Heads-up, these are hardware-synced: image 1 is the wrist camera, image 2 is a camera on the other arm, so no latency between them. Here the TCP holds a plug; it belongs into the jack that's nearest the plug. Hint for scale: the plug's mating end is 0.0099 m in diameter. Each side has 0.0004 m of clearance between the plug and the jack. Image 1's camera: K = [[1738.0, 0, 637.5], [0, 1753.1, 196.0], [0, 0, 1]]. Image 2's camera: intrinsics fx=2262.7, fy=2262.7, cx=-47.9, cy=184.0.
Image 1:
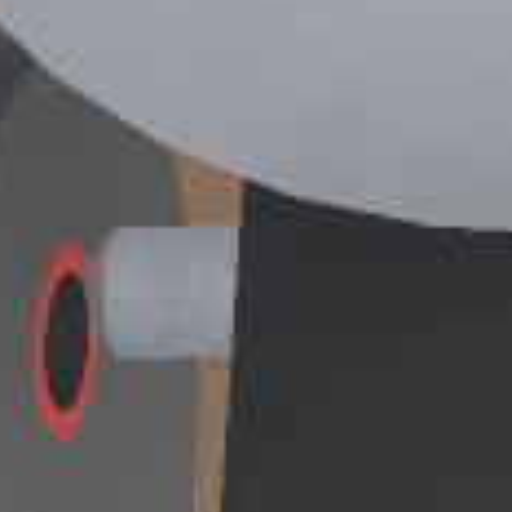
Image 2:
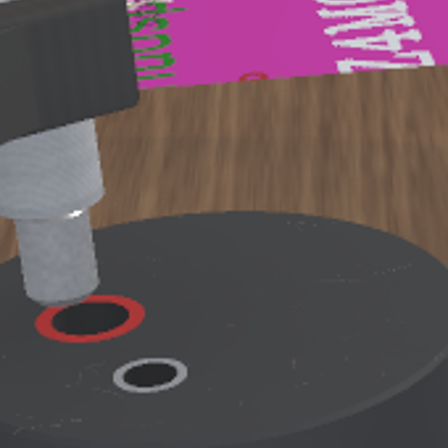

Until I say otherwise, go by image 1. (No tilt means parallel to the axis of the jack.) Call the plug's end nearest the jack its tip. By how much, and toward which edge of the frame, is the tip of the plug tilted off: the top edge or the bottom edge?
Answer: 3° toward the bottom edge

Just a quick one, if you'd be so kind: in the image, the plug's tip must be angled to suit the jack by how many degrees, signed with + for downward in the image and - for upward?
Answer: -3°

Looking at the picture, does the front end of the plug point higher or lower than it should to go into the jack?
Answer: lower

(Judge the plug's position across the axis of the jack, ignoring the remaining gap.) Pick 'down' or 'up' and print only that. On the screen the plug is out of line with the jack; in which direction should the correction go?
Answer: down

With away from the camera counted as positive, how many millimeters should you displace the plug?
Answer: 0.8 mm

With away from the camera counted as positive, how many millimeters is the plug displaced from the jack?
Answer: -0.8 mm
